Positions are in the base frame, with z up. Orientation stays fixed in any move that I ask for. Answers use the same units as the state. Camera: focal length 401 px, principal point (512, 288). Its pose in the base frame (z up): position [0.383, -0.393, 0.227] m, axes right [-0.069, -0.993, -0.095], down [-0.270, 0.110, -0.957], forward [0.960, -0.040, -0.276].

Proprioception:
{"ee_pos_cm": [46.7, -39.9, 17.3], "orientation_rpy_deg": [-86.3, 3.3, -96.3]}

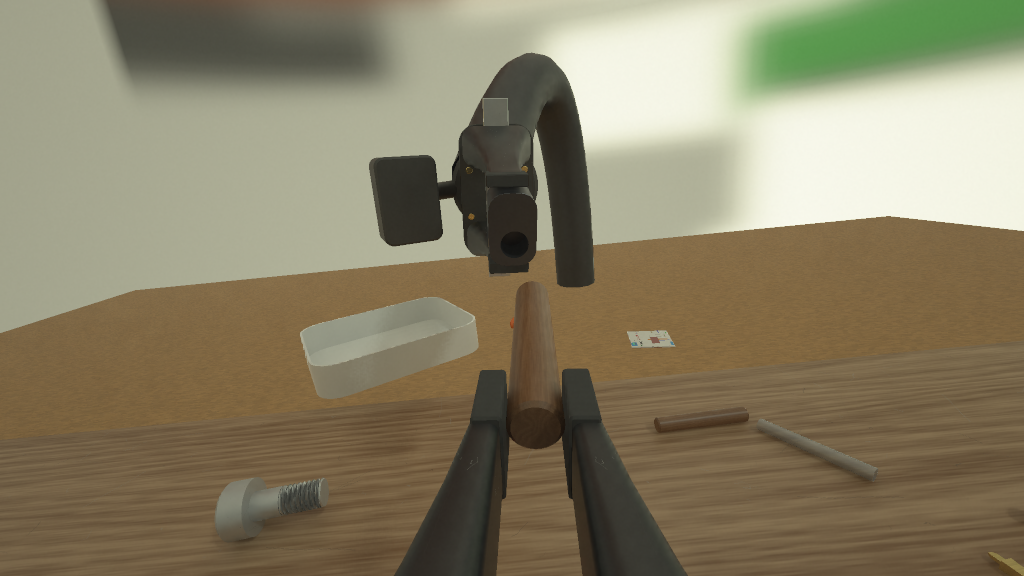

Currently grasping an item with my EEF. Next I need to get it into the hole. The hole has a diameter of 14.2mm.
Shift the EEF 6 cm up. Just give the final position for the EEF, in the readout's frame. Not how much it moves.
[46.7, -39.9, 23.3]
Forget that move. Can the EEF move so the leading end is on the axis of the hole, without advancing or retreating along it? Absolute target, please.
[46.6, -39.7, 17.7]
